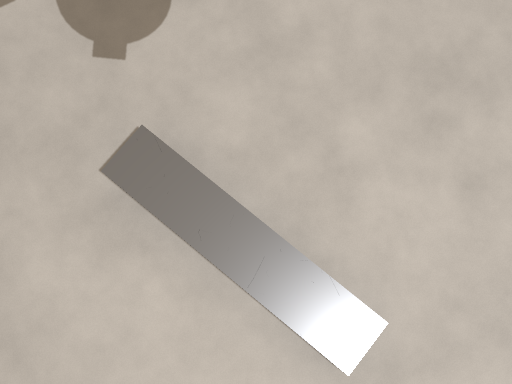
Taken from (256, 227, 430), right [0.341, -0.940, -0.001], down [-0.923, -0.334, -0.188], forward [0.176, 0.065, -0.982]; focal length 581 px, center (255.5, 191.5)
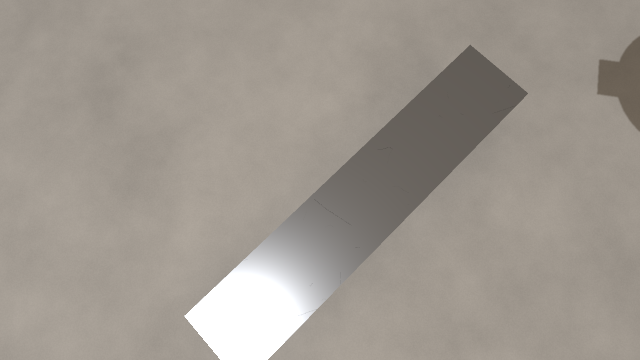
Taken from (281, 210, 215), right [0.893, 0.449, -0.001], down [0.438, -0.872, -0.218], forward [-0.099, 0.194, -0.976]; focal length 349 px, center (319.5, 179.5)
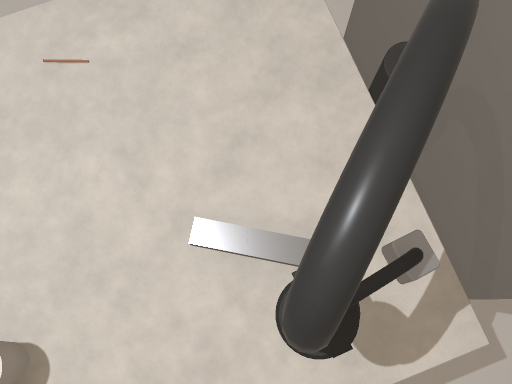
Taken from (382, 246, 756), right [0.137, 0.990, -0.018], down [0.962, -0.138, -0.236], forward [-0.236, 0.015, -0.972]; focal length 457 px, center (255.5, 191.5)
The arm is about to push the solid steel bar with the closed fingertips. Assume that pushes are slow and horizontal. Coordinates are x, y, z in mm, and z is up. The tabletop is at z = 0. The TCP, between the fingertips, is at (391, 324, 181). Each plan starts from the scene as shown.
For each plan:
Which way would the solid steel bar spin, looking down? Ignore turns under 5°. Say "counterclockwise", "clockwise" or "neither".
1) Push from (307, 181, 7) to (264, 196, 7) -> clockwise
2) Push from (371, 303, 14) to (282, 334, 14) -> counterclockwise
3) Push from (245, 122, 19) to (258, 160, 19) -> neither
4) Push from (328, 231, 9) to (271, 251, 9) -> clockwise
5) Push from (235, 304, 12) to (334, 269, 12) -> clockwise
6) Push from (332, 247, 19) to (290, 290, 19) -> counterclockwise
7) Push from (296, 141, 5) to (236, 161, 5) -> clockwise
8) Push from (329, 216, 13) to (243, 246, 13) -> clockwise
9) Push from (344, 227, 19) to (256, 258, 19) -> clockwise
